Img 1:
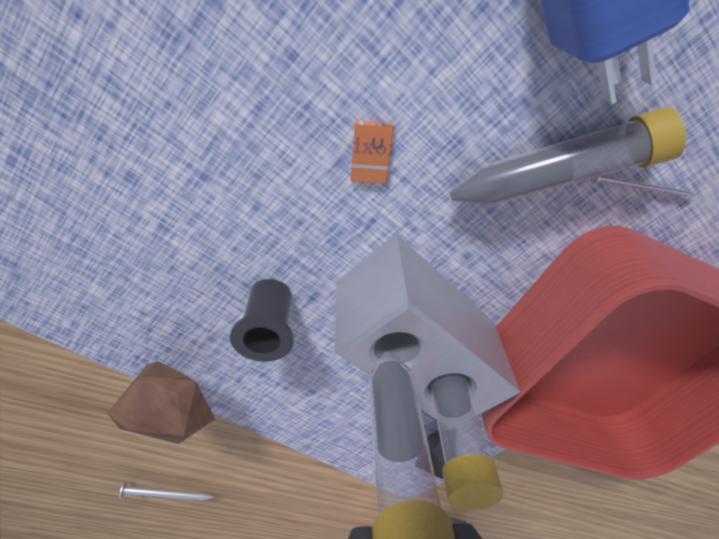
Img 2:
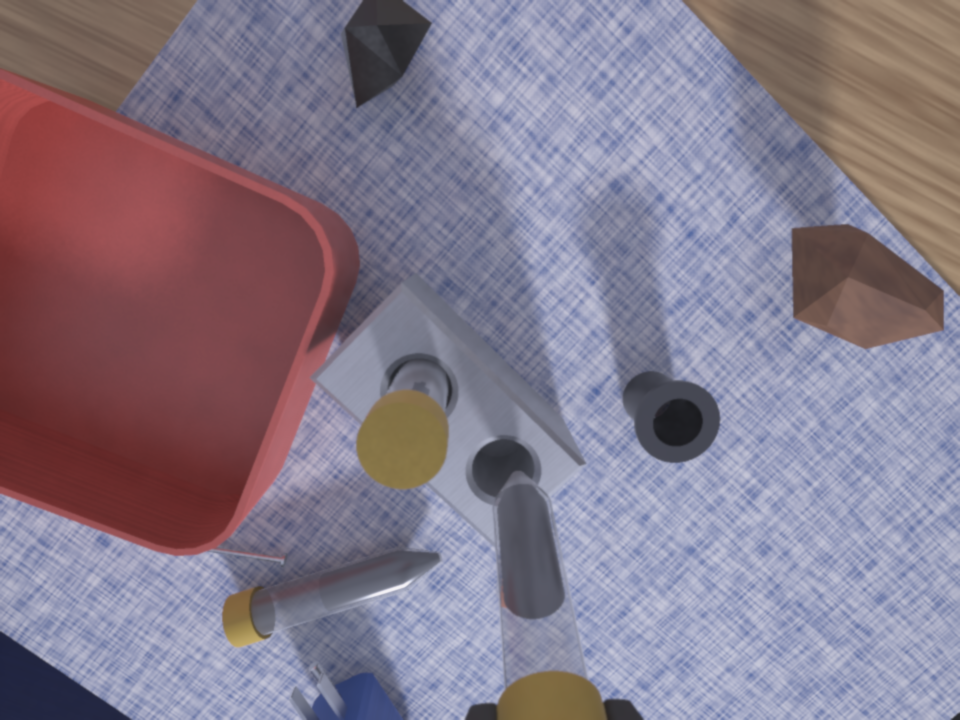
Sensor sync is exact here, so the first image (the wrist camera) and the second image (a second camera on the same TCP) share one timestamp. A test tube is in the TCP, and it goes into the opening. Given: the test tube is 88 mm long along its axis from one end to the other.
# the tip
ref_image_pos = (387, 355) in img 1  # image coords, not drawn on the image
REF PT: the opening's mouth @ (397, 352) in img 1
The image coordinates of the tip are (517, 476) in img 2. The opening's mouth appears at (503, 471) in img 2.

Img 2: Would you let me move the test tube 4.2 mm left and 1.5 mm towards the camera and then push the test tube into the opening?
Not yet. Swing the test tube's rear end 13° towards the camera, pivoting on its tip. Then make that move, and slide it straight in.
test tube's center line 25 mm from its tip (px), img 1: (393, 395)
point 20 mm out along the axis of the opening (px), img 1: (402, 391)
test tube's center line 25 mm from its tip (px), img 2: (525, 530)
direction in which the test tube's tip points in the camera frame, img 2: [-0.02, -0.41, 0.91]
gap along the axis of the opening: 2.4 mm
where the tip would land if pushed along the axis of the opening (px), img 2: (517, 473)
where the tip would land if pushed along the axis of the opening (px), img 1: (387, 351)
